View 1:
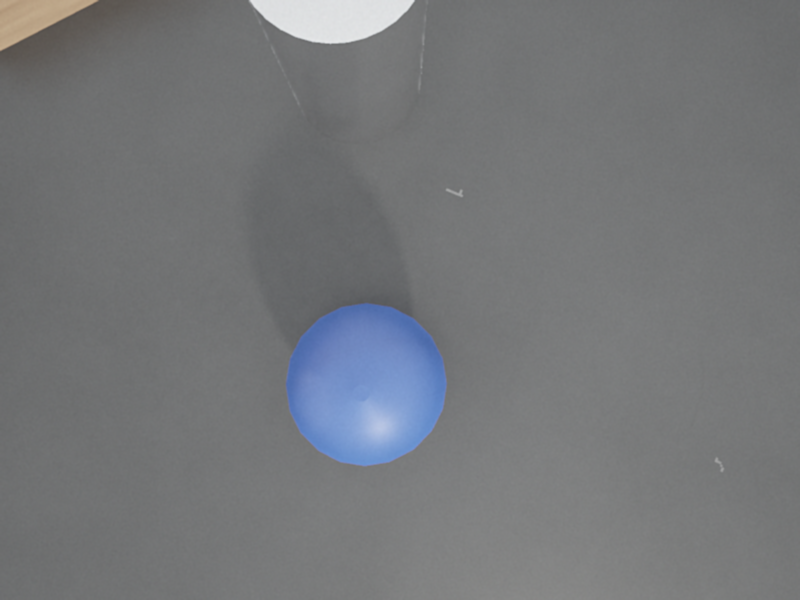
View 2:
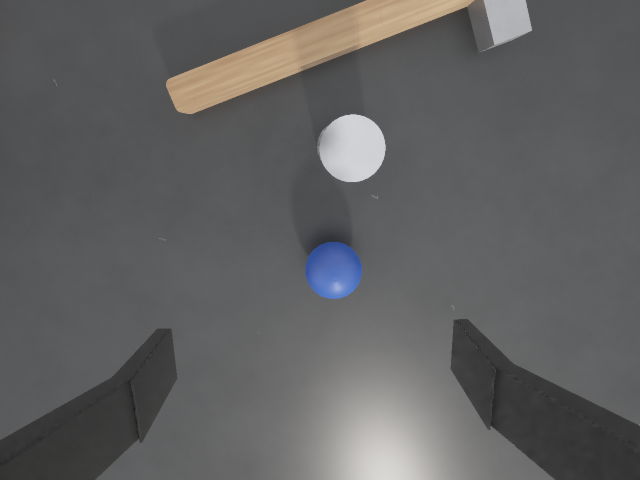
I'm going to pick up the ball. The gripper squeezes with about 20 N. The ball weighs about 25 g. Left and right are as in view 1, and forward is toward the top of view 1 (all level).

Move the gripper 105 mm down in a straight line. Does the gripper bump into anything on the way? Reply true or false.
false
